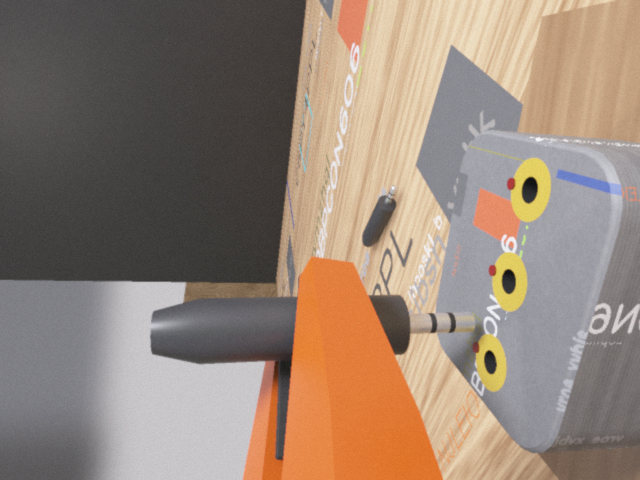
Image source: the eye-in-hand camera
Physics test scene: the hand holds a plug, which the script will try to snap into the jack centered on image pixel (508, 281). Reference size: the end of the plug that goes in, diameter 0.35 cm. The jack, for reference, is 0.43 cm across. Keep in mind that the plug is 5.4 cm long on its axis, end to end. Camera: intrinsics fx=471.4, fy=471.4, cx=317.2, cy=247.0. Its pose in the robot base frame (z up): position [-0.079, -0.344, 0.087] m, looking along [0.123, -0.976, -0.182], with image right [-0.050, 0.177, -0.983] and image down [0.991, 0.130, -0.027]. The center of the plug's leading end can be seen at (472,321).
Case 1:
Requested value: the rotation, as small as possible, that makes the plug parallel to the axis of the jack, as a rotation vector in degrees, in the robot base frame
[1, -1, 0]
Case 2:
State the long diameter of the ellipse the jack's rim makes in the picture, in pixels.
26
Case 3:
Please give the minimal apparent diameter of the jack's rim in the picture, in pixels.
15
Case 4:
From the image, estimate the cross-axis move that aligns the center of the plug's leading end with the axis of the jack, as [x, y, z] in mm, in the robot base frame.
[-8.5, 5.7, 0.0]
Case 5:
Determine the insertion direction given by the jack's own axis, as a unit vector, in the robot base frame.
[0.00, 0.00, -1.00]
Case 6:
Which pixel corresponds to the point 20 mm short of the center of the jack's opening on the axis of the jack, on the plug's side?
(393,279)
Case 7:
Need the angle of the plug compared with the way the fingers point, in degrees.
84.3
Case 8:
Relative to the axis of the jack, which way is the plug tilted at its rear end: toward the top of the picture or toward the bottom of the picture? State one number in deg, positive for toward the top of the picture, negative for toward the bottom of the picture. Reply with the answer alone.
-1.6
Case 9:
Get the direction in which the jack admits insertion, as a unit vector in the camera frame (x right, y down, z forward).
[0.98, 0.03, 0.18]
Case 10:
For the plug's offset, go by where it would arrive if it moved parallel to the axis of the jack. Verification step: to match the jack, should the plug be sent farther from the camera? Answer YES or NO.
NO
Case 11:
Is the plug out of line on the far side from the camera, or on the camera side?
On the far side from the camera, 7.5 mm.
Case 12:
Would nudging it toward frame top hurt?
No
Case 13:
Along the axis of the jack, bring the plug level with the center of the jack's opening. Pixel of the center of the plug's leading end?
(486,321)
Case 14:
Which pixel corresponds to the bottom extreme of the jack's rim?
(509,294)
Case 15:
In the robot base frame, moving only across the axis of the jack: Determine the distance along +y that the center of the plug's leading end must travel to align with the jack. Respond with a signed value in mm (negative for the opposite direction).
5.7
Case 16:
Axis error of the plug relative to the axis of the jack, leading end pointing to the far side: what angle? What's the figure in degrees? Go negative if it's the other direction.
0.8
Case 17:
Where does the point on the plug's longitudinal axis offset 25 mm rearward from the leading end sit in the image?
(337,326)
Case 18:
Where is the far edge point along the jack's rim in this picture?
(501,282)
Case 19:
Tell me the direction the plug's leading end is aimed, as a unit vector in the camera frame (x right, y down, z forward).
[0.98, 0.00, 0.20]
